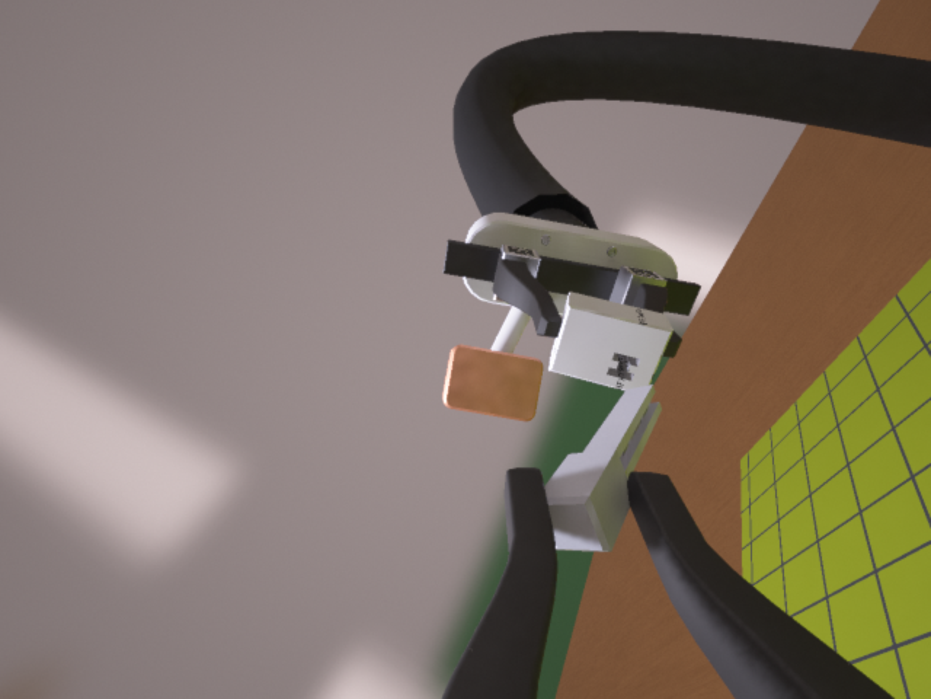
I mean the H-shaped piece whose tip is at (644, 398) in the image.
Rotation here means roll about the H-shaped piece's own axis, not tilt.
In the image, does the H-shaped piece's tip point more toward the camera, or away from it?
away
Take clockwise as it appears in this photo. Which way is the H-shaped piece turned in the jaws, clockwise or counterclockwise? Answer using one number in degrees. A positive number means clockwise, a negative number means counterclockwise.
-29
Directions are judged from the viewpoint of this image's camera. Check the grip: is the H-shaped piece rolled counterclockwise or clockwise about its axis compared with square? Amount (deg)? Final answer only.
counterclockwise, 29°
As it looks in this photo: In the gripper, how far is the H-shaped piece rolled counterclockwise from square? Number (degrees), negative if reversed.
29
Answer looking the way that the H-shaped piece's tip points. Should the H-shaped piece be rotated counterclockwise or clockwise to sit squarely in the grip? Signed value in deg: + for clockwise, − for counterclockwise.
29
